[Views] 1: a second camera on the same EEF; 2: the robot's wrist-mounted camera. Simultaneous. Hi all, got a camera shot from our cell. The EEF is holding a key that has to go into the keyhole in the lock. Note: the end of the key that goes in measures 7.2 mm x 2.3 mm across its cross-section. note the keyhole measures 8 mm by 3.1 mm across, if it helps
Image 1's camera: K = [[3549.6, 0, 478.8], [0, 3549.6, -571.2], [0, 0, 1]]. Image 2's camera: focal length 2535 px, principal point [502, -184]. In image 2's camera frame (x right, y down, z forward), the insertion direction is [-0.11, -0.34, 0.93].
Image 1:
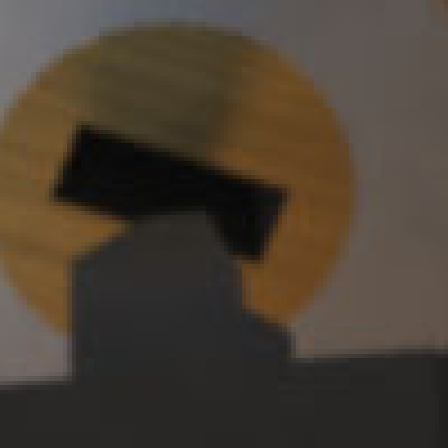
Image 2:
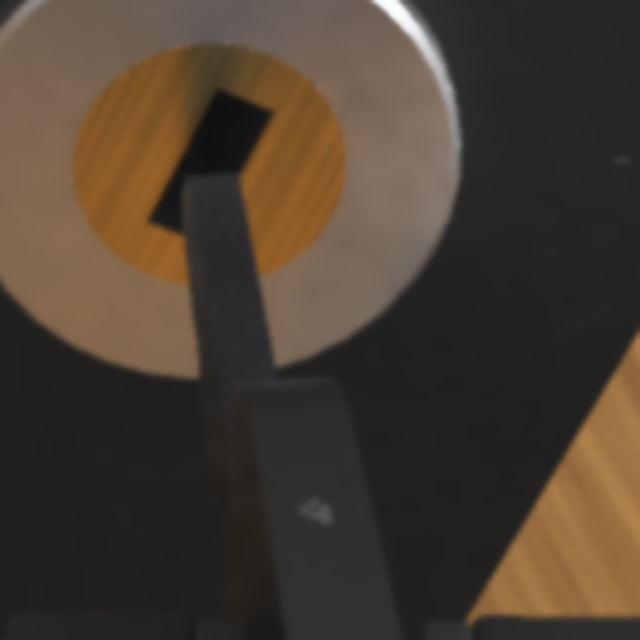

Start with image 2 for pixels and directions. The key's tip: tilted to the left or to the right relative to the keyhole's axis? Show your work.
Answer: Tip at [207, 209]
20 mm back along its center line: [250, 469]
If it were straight, that would be at [209, 453]
The difference has a component of 40.9 px to the right
At about 25.19 px/mm, that's 40.9 / 25.19 = 1.6 mm
Its rear end leans asin(1.6 / 20) = 5° that way, so its tip points to the left
So: left
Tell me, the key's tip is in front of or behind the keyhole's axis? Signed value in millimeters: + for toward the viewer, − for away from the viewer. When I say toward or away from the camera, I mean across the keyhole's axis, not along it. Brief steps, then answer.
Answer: Image 2: tip at [207, 209], keyhole at [210, 166]
Image 1: tip at [178, 246], keyhole at [170, 194]
Let g be the gap along the axis, d the offset away from image 2's camera, and s the offset to the right in image 2
s ≈ -0.2 mm
In image 2 it looks 2.0 mm out along the axis: 0.47 g + 0.88 d = 2.0
In image 1 it looks 0.3 mm across the axis (right is positive): 0.99 d - 0.12 s = 0.3
Solving: g = 3.7 mm, d = 0.3 mm
So: -0.3
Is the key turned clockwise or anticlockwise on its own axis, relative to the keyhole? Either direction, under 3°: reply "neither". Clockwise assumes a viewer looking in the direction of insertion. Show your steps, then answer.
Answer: Across its tip, its midline runs from [182, 210] to [232, 207]
Matched to the keyhole, that would run from [185, 201] to [229, 217]
So it's rolled about 25° anticlockwise
So: anticlockwise
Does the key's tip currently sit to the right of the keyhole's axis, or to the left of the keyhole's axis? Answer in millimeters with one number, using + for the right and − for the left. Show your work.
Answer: Tip at [207, 209], keyhole at [210, 166]
Gap along the axis ≈ 3.7 mm
Pushed straight in, it lands at [207, 171]
Its miss has a component of 3.3 px to the left
Scale that way ≈ 20.73 px/mm
Offset = 3.3 / 20.73 = 0.2 mm
So: -0.2
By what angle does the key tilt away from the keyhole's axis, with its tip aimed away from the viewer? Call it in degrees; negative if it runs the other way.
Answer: -2
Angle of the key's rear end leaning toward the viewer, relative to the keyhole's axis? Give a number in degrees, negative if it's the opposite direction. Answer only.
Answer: -2
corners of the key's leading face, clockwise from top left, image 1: [143, 217], [206, 210], [212, 274], [149, 281]
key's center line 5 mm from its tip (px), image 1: [182, 303]
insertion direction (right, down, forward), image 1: [-0.08, -0.24, 0.97]
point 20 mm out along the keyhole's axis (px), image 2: [212, 395]
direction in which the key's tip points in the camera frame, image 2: [-0.19, -0.38, 0.90]
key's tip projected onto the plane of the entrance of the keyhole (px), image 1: [178, 197]
